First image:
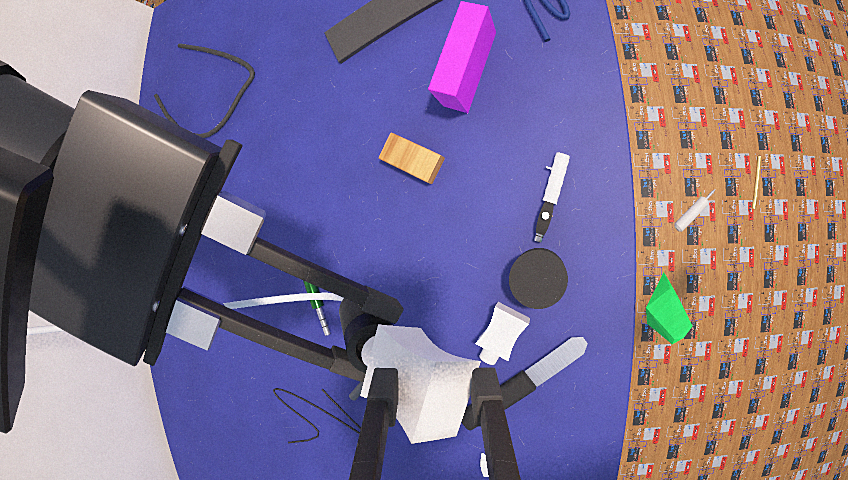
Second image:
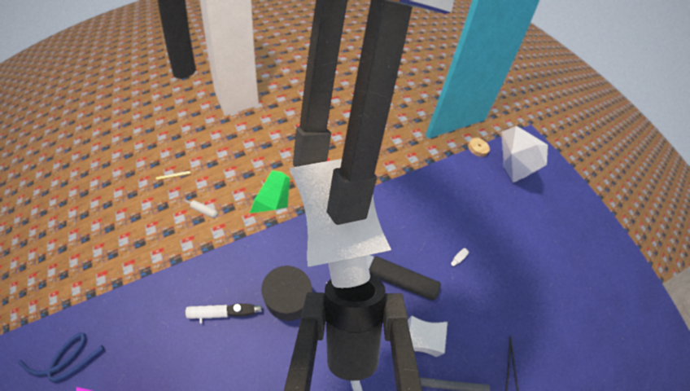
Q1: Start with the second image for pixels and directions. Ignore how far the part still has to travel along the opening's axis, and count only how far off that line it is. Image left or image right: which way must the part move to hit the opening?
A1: Image right
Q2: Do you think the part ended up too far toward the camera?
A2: Yes
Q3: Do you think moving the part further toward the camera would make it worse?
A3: Yes
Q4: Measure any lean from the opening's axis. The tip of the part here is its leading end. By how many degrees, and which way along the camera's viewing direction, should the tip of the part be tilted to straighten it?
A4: 18° away from the camera
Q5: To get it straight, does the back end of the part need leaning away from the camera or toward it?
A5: Toward the camera
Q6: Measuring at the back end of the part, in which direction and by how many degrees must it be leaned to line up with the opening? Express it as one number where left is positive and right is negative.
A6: -11°
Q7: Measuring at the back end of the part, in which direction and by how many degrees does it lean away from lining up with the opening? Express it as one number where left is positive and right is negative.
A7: +11°
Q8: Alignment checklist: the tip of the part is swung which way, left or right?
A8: right
